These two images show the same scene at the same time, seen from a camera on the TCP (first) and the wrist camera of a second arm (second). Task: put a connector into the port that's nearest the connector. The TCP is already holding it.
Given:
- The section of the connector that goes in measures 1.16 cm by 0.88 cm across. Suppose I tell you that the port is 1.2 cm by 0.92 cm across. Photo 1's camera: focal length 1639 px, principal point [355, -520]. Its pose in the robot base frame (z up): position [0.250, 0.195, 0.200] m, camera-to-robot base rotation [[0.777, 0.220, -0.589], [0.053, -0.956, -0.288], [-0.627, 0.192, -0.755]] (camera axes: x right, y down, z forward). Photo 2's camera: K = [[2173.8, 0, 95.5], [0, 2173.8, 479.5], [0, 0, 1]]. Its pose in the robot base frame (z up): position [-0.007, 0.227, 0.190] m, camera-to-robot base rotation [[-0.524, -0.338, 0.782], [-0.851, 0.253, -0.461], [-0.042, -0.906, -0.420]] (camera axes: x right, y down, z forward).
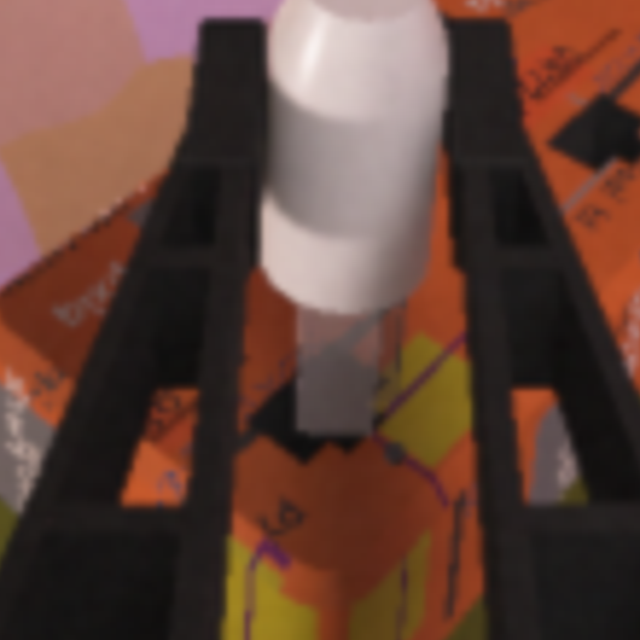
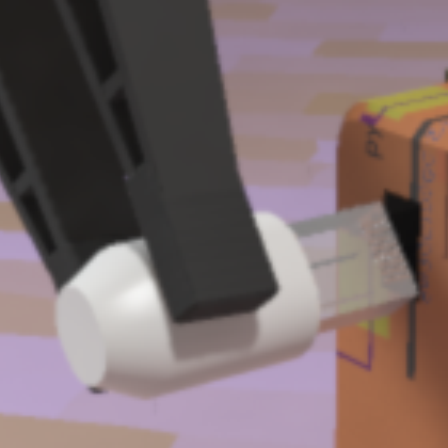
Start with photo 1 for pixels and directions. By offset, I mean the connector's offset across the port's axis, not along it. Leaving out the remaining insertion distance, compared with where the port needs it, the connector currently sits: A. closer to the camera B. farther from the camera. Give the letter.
B
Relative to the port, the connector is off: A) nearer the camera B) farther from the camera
B
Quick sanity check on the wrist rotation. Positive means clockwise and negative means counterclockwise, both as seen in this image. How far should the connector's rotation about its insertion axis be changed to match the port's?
39°
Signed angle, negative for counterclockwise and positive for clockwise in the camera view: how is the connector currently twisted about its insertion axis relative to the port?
-39°
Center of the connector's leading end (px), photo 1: [334, 379]
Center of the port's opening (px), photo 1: [318, 400]
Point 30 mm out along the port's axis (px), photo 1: [334, 114]
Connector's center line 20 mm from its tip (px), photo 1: [348, 193]
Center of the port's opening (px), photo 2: [401, 245]
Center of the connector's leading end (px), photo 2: [386, 258]
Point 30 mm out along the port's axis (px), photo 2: [185, 301]
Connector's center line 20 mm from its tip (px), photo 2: [243, 294]
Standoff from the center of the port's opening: 1.7 mm
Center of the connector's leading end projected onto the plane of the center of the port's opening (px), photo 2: [397, 255]
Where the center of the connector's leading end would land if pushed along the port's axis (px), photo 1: [333, 394]
